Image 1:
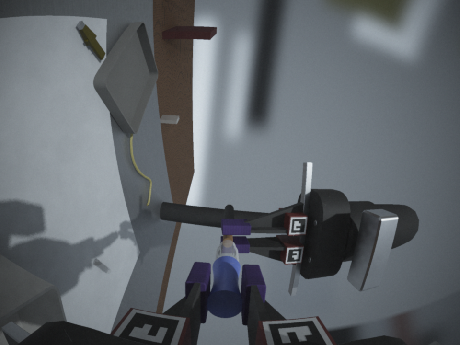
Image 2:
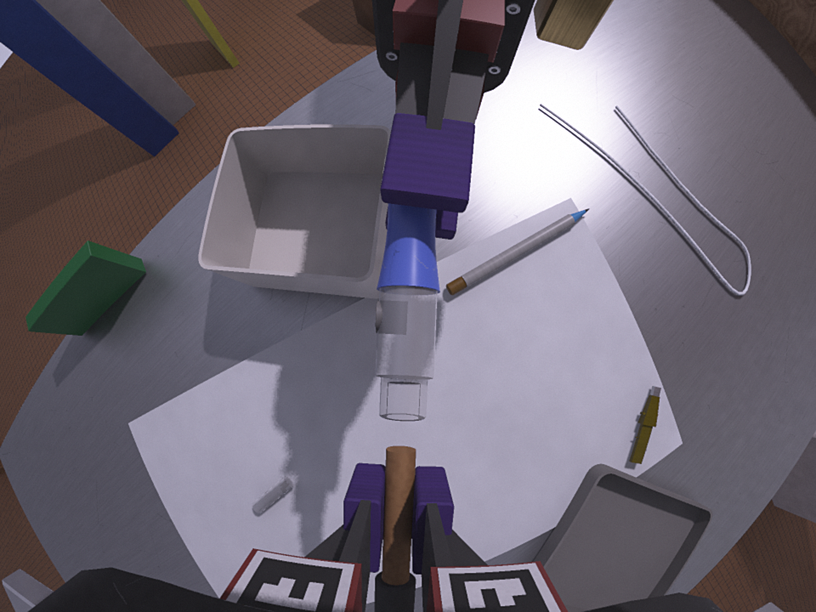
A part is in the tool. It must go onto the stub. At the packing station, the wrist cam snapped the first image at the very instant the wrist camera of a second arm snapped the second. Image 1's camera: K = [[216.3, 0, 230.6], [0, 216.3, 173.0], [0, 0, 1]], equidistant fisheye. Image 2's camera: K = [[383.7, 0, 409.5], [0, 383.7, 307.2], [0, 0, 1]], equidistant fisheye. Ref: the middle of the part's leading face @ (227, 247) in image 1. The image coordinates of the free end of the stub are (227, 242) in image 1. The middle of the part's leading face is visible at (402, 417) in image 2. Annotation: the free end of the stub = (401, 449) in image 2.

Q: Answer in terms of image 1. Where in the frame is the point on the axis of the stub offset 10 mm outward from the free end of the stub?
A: (227, 247)

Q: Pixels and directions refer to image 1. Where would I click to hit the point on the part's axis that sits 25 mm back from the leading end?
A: (226, 261)

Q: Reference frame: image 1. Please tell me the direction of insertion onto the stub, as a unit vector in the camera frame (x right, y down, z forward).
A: [0.00, -0.06, 1.00]

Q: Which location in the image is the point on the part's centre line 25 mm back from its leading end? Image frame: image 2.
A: (406, 323)

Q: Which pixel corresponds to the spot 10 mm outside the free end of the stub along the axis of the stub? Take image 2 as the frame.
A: (402, 413)

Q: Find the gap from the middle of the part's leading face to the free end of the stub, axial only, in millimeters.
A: 9

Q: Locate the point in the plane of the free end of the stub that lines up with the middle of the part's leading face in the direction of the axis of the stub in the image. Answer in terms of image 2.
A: (401, 449)

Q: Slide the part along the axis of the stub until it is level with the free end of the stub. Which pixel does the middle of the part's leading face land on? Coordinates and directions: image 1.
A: (227, 242)

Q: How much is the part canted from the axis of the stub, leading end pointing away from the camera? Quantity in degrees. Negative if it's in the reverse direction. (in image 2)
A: 0

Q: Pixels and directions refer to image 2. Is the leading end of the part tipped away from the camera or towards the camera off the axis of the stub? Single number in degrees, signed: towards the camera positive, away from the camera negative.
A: 0
